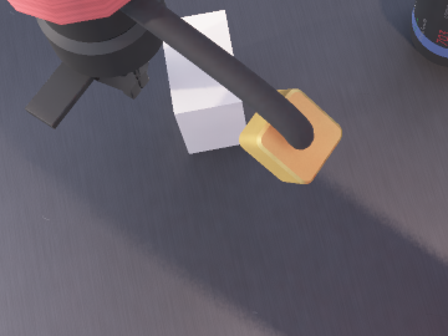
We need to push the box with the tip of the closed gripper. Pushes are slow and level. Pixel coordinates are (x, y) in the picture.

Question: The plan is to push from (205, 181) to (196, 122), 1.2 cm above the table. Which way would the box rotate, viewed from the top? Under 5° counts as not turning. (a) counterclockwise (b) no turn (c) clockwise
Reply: c
